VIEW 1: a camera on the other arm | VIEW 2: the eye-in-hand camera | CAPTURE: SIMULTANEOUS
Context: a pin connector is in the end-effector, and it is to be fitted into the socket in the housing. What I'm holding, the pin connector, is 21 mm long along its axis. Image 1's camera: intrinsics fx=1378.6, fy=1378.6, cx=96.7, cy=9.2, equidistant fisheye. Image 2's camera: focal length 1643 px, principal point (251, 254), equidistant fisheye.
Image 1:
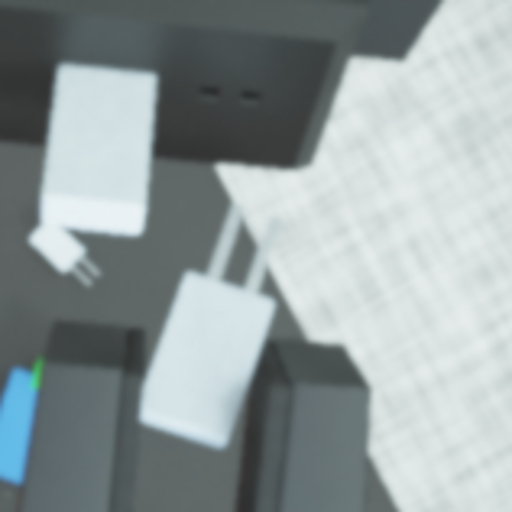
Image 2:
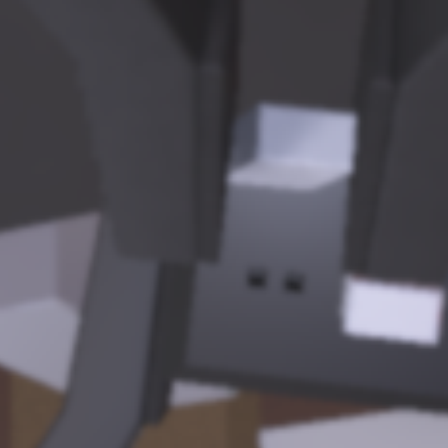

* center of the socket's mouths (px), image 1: (229, 95)
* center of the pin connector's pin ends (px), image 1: (257, 212)
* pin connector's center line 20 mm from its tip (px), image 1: (183, 421)
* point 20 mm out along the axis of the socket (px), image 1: (219, 307)
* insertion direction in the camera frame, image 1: [0.09, -0.79, 0.61]
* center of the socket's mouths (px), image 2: (275, 280)
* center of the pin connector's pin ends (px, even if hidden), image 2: (244, 172)
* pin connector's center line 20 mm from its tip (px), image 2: (305, 138)
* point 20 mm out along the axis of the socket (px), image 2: (272, 308)
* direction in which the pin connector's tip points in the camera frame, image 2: [-0.25, 0.09, 0.96]
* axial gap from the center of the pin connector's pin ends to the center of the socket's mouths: 5 mm
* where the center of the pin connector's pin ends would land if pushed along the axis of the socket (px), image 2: (245, 169)
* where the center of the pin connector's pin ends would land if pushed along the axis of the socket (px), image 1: (258, 161)

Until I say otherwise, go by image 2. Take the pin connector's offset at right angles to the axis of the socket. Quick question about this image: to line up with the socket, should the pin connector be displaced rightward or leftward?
It should be displaced rightward.

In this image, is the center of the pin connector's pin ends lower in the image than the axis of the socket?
no

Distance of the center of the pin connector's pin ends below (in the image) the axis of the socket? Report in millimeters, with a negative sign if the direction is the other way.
-10

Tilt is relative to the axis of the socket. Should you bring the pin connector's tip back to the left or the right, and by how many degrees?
The right, 16.0°

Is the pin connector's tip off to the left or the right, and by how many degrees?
The left, 16.0°

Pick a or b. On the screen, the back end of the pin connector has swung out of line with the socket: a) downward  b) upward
b

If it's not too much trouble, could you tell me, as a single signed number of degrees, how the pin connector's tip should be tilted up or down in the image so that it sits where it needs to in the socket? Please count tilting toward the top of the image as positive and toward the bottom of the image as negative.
+10.6°

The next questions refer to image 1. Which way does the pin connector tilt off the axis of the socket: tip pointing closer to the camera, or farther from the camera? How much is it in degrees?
closer, 11.0°

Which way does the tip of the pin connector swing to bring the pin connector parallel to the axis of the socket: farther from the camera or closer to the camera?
farther

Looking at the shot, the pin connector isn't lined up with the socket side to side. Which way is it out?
Right

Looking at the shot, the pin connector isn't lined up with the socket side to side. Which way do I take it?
Left

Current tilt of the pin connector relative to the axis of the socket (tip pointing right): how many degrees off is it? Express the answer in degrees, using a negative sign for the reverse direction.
16.0
